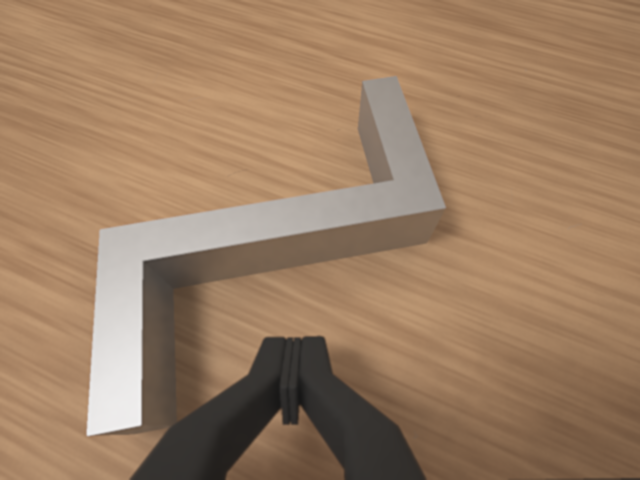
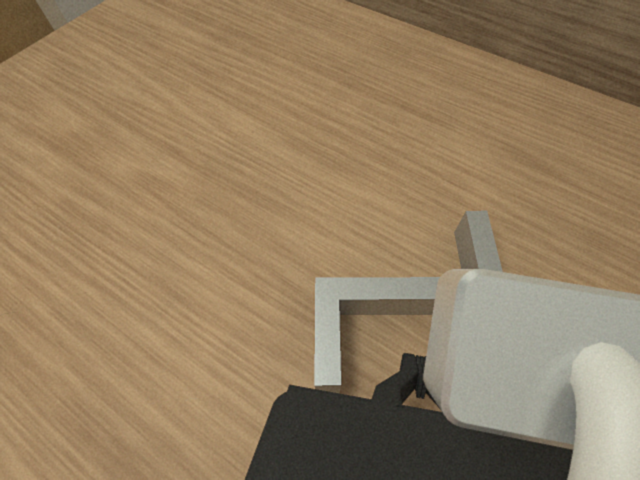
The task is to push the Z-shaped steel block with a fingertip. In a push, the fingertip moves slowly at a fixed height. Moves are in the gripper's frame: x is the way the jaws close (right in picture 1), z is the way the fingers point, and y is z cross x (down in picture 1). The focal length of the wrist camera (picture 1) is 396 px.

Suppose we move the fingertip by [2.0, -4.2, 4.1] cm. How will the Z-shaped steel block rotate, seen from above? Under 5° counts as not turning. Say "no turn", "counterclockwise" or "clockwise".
counterclockwise

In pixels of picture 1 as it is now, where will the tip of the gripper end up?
[350, 194]

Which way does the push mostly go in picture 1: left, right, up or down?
up
